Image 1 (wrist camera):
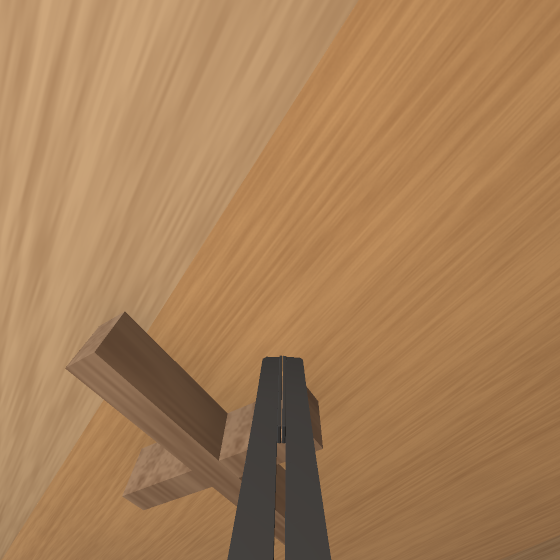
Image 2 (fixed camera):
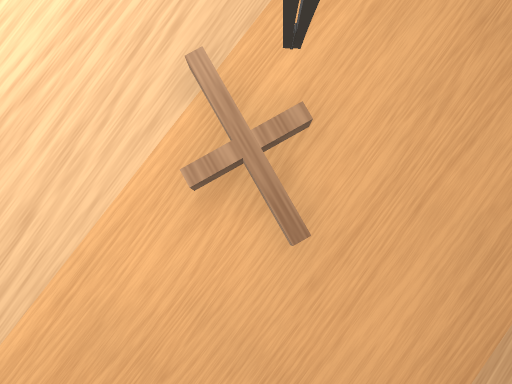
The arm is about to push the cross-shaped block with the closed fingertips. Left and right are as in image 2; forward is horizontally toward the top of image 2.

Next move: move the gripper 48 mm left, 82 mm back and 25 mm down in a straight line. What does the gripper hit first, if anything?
The cross-shaped block
